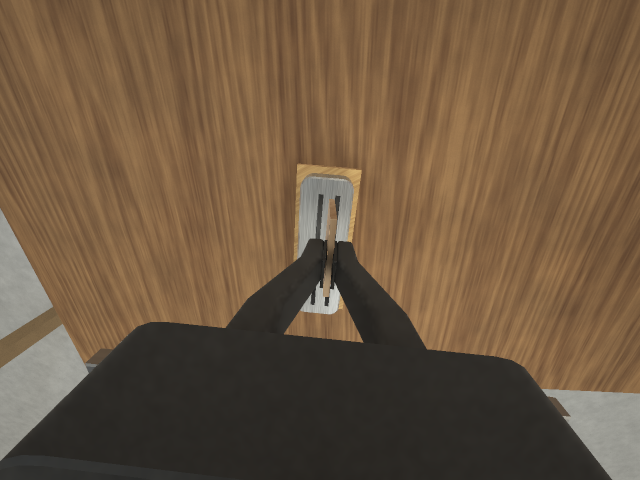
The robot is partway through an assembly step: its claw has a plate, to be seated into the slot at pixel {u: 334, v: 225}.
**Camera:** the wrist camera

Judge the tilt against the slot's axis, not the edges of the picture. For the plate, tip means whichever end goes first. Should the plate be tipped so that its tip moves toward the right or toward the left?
Its tip should move toward the right.

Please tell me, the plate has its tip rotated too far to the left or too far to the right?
Too far to the left.

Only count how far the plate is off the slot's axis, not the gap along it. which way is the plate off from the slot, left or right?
left

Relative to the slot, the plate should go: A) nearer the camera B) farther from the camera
B
